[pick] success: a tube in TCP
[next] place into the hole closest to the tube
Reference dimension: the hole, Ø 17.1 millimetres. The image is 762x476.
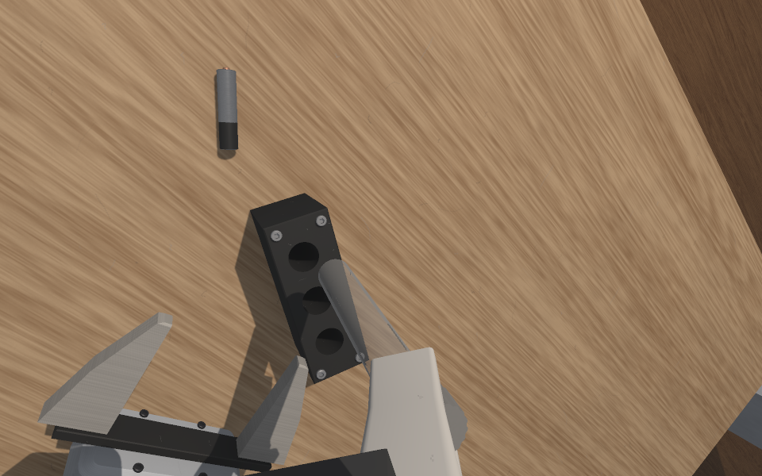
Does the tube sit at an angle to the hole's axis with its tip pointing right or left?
right
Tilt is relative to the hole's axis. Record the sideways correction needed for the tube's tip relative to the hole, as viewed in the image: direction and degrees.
Left, 4°
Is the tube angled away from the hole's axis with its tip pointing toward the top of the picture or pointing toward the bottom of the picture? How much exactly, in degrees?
up, 3°
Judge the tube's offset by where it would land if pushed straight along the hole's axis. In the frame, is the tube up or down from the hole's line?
It's up from the line in the frame.
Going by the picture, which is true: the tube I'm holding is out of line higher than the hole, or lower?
higher
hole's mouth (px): (303, 257)
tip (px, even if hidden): (333, 273)
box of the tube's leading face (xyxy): [319, 259, 347, 287]
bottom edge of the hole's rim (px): (304, 271)
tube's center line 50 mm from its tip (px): (364, 323)
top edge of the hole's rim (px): (303, 242)
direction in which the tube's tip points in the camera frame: [-0.32, -0.30, 0.90]
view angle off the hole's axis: 21°
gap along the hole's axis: 0.0423 m
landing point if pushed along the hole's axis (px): (311, 250)
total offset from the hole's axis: 0.0057 m
